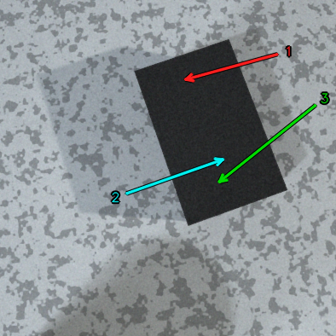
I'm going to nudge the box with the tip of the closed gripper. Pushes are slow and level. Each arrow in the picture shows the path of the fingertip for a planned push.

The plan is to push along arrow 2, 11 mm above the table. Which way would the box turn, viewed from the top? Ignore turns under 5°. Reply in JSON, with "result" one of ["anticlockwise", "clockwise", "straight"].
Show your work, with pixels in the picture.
The push goes from (126, 193) to (222, 159).
In the picture, it goes mostly right.
The center of mass is at (206, 136).
The push's line passes below the center of mass.
Pushing right, below the center of mass, turns it counterclockwise.
Answer: {"result": "anticlockwise"}
